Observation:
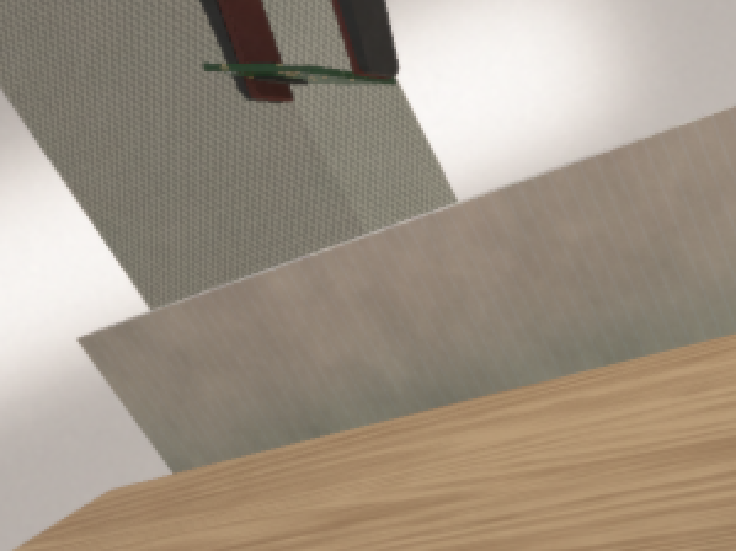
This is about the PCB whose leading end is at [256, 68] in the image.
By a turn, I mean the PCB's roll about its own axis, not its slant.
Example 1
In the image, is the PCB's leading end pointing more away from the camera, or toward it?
Toward

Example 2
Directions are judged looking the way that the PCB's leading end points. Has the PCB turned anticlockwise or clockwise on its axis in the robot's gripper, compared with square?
Anticlockwise

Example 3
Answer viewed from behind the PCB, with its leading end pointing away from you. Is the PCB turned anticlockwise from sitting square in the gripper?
Yes
